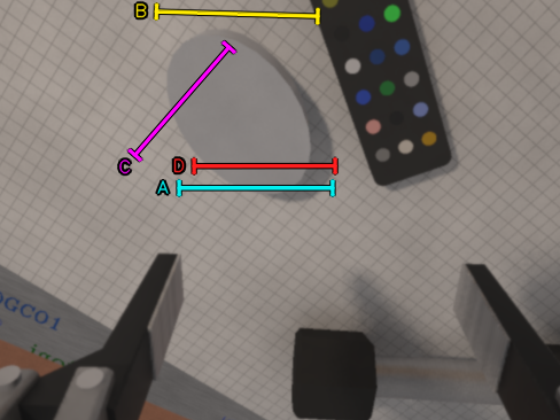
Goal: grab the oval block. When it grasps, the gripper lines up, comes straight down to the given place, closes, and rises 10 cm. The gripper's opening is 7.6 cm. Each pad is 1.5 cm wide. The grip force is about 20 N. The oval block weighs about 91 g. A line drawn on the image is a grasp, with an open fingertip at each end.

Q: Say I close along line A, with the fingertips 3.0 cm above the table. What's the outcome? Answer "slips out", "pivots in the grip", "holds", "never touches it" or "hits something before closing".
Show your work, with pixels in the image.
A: Open fingertips: (179, 188) and (332, 188)
Way in: clear.
Between the pads: nothing. They close 0.3 cm short of it.
Answer: never touches it
